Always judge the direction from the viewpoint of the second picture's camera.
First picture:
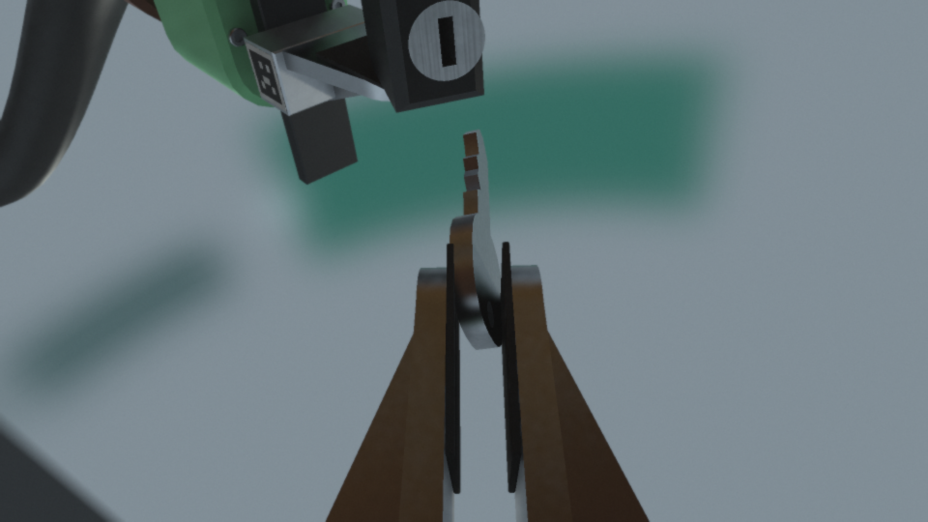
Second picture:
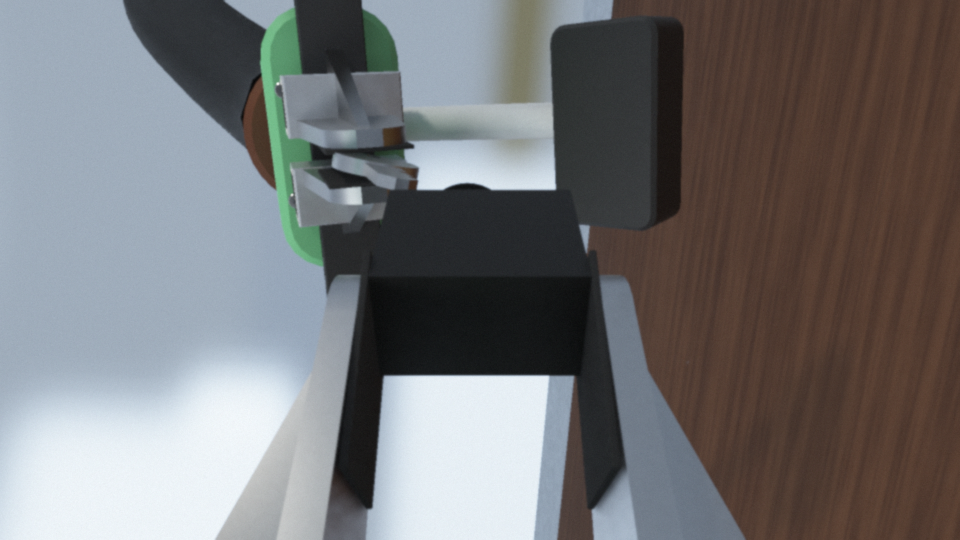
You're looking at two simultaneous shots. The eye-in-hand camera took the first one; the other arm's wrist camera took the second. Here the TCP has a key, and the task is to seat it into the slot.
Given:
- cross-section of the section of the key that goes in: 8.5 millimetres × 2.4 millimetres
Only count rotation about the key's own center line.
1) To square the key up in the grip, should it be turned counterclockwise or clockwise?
Counterclockwise
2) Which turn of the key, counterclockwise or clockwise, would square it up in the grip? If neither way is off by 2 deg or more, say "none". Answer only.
Counterclockwise
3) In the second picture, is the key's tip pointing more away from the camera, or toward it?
Toward
